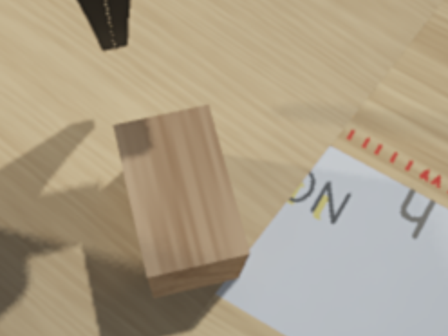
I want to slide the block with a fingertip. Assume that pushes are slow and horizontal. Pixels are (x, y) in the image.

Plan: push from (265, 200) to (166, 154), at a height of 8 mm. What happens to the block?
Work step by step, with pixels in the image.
In the image, it goes mostly left.
The center of mass is at (179, 206). Projected to the push's height, it's at (180, 216).
The push's line passes above the center of mass.
Pushing left, above the center of mass, turns it counterclockwise.
Answer: It slides, and turns counterclockwise by about 35° (seen from above).
